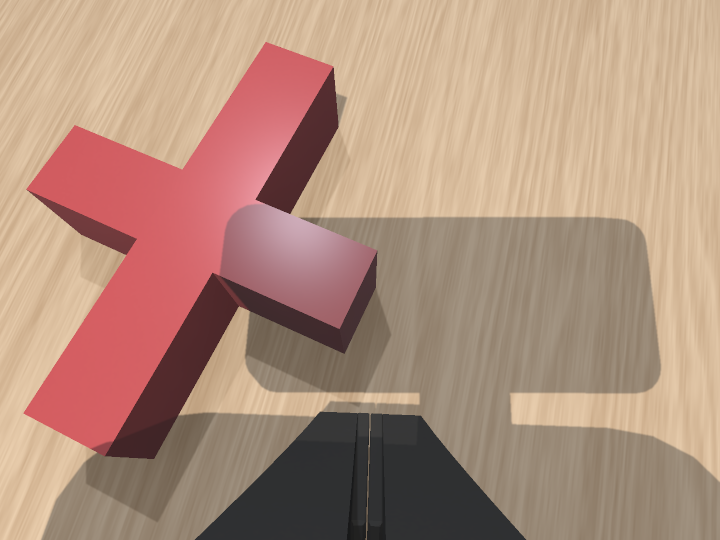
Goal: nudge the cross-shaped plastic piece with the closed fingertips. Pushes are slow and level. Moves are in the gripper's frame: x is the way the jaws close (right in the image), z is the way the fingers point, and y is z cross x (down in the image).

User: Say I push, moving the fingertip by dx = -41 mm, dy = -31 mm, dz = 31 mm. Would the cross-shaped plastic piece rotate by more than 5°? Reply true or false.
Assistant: false

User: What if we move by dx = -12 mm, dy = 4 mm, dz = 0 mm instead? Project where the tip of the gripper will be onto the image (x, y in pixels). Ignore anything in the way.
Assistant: (305, 441)

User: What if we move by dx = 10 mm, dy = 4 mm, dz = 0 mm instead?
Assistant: (420, 445)

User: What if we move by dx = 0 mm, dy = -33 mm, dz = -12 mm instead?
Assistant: (373, 300)
